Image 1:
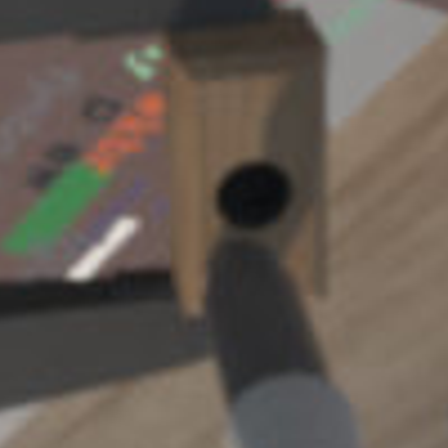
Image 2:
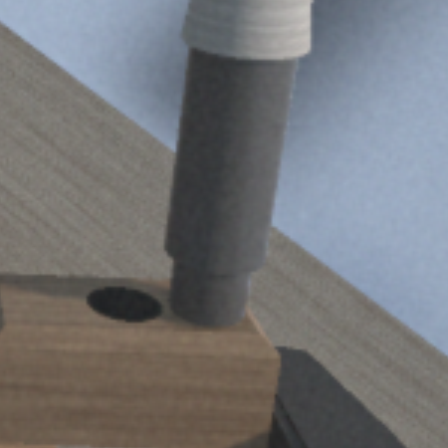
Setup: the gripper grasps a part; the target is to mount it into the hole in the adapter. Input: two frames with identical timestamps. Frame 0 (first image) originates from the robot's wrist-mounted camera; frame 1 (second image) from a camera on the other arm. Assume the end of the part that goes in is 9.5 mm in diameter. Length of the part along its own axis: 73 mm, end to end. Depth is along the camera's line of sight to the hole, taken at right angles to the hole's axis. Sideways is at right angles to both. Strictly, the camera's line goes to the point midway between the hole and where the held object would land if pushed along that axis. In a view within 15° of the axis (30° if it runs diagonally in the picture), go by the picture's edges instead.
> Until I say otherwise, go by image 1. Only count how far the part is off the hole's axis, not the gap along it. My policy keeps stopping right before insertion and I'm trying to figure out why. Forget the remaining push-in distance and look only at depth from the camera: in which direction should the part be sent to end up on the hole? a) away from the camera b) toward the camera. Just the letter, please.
b
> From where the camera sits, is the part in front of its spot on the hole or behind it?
behind
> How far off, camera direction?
9 mm too far from the camera.
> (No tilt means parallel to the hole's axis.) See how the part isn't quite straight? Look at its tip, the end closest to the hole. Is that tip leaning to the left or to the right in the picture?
Right
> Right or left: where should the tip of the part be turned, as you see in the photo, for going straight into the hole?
left
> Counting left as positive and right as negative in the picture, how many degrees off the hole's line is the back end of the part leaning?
1.8°
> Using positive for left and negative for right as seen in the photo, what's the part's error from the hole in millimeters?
+5 mm
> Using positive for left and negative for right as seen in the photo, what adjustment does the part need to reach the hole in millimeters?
-5 mm
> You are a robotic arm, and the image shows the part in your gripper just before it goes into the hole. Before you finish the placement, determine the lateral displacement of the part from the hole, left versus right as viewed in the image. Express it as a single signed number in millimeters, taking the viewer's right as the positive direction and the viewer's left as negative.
-5 mm
